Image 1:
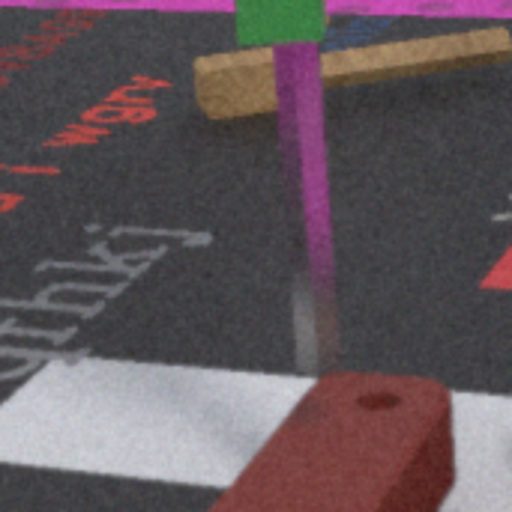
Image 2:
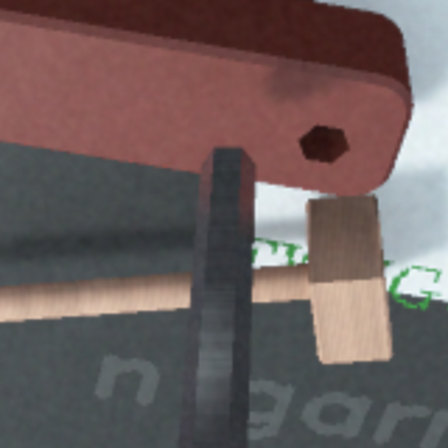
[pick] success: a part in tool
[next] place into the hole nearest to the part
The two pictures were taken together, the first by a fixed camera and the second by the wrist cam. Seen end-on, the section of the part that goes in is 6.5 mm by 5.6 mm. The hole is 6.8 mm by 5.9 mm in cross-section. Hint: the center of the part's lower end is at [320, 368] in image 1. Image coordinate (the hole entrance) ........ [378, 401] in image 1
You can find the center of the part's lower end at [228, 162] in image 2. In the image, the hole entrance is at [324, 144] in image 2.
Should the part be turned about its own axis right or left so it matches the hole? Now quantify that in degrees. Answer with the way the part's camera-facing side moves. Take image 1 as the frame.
left, 13°
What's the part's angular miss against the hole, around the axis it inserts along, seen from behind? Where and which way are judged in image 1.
13 degrees counterclockwise
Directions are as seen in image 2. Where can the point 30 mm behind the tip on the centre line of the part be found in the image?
[217, 368]
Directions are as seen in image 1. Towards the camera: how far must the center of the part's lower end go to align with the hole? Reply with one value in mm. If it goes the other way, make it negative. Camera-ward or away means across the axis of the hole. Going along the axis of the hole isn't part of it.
-11
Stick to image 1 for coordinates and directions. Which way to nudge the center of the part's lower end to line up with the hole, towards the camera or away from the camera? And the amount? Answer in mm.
away, 11 mm
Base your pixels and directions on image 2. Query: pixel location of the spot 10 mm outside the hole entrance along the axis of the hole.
[327, 200]
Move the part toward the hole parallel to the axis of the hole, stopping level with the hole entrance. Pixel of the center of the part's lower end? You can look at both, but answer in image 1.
[325, 437]
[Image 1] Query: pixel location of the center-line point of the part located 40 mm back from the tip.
[299, 84]
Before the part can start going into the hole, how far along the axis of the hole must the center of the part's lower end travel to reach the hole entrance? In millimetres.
10 mm
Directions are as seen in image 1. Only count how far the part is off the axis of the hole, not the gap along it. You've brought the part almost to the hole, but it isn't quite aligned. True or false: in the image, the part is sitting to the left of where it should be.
True
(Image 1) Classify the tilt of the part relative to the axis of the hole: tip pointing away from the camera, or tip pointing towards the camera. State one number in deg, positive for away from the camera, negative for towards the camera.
1
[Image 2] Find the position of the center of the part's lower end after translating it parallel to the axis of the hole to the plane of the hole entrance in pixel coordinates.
[230, 107]
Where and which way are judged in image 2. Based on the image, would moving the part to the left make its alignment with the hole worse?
Yes
